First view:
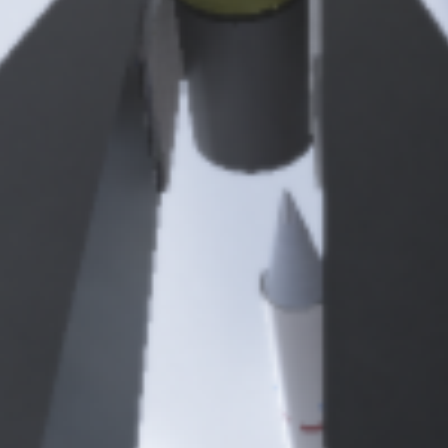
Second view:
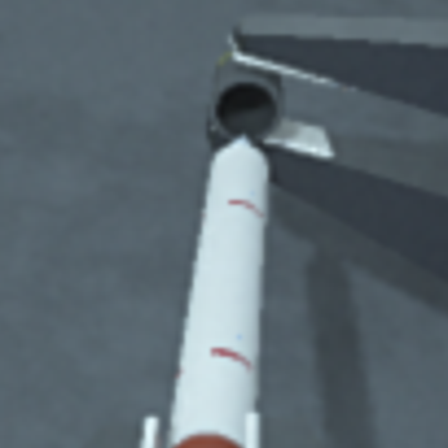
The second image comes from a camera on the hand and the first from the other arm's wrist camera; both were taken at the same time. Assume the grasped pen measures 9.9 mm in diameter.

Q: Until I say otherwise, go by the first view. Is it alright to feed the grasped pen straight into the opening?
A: No. Shift the grasped pen 2.9 mm left. Then push it straight in.
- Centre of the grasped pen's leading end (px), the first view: x=285, y=192
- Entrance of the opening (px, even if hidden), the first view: x=255, y=131
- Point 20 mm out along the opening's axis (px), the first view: x=267, y=244
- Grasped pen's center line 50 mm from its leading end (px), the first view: x=314, y=417
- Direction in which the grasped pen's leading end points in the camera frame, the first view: [-0.05, -0.76, -0.64]
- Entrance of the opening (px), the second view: x=246, y=110
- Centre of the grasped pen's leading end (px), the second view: x=243, y=139
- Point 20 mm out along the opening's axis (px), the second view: x=244, y=140
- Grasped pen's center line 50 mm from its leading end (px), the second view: x=231, y=241
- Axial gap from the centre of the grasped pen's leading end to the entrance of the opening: 10.0 mm
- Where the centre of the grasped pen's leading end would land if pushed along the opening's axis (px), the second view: x=243, y=124
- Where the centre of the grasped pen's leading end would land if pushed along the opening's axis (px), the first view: x=281, y=132
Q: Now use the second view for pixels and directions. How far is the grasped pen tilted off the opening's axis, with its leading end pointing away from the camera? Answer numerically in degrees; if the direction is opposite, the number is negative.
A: -1
